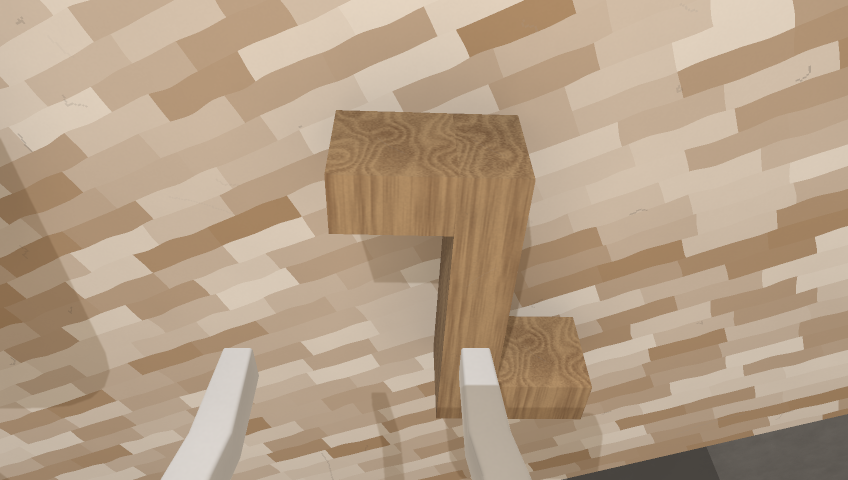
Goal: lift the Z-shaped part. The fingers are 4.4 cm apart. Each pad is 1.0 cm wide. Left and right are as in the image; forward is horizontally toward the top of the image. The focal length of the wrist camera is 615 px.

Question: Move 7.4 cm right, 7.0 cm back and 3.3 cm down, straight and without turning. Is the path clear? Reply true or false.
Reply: true

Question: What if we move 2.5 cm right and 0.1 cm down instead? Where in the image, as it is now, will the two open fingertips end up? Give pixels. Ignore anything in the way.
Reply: [373, 357] and [574, 356]

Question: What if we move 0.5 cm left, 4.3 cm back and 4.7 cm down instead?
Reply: [293, 331] and [431, 331]

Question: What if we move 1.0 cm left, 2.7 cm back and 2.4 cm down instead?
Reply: [251, 354] and [413, 354]

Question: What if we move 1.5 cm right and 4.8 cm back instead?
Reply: [346, 475] and [510, 474]

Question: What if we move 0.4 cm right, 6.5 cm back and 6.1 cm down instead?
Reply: [330, 339] and [452, 339]

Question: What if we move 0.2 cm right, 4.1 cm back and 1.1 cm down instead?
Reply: [298, 424] and [459, 423]

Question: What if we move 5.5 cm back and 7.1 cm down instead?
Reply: [319, 300] and [441, 300]
